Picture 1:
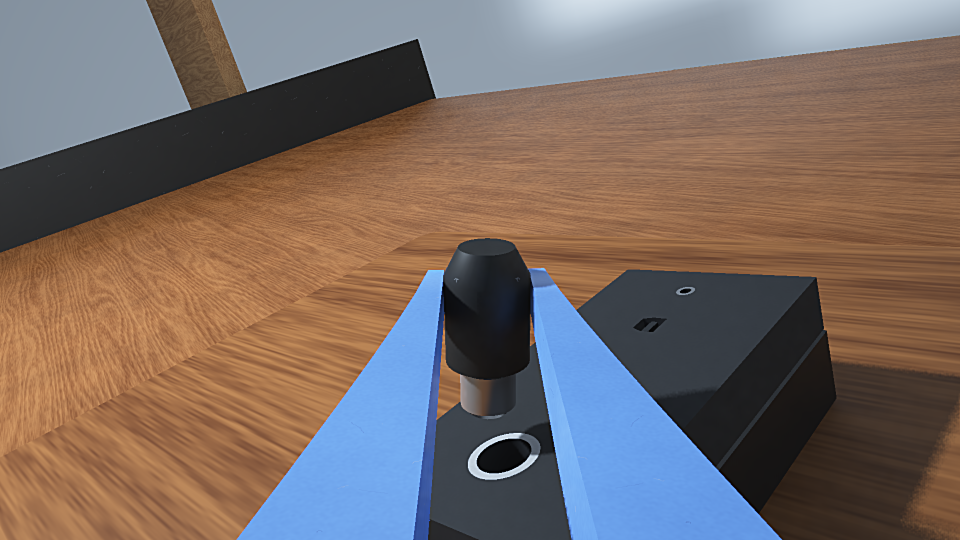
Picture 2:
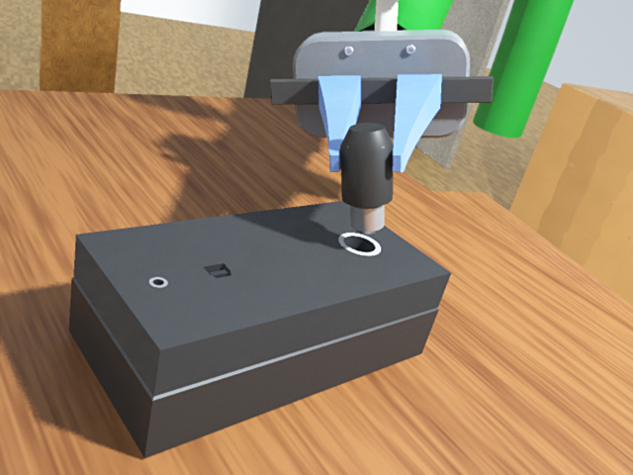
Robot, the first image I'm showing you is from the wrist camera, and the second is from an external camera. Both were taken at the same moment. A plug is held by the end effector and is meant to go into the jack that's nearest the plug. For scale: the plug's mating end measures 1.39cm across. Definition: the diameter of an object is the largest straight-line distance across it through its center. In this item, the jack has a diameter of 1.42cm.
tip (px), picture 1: [488, 409]
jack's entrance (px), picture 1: [503, 455]
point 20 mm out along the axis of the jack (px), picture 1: [481, 386]
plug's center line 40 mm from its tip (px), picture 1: [486, 258]
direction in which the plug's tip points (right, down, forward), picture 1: [0.01, 0.94, 0.34]
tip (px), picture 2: [367, 229]
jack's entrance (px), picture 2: [359, 244]
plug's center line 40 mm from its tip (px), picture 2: [366, 134]
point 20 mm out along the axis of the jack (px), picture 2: [372, 202]
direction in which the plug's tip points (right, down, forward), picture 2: [0.04, 0.90, 0.43]
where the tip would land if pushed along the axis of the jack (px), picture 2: [360, 250]
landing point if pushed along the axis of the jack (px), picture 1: [499, 443]

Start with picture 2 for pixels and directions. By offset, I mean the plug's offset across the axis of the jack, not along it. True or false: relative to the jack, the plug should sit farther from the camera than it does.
True

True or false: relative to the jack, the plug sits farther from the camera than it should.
False

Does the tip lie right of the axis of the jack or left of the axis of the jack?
right

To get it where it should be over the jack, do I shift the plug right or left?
left

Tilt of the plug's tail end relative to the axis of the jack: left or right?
left

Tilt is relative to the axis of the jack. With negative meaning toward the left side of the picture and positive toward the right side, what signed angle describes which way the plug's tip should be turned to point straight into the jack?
-15°

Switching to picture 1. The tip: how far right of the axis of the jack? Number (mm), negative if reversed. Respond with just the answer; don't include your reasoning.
-0.1

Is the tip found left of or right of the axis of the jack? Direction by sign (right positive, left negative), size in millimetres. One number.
-0.1
